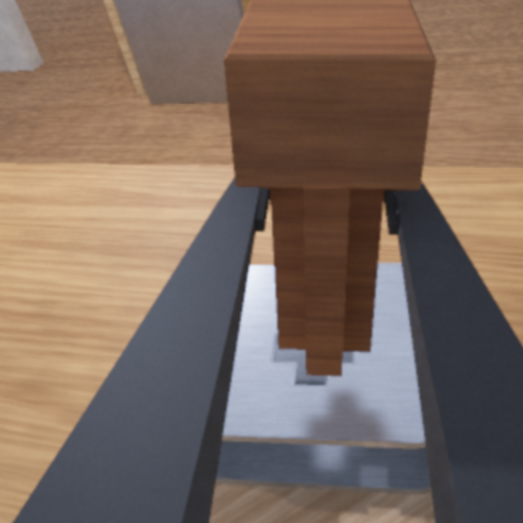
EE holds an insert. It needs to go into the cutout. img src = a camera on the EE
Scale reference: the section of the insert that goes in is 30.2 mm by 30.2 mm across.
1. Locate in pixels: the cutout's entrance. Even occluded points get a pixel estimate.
(312, 347)
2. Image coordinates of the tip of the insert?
(324, 337)
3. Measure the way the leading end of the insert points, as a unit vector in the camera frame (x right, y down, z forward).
[0.02, 0.85, 0.53]
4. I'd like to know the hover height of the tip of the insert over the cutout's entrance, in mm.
29 mm
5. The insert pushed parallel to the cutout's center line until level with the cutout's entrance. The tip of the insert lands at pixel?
(333, 386)
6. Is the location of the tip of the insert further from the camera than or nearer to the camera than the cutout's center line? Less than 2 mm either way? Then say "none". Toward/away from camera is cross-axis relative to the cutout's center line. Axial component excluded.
Nearer
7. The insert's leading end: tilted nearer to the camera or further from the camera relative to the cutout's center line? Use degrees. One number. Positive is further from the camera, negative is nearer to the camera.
-2.5
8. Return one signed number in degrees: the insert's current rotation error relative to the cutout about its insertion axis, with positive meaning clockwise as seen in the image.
-3.6
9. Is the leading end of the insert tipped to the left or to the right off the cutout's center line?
Left
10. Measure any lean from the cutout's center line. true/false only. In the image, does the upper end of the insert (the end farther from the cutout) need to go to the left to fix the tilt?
true
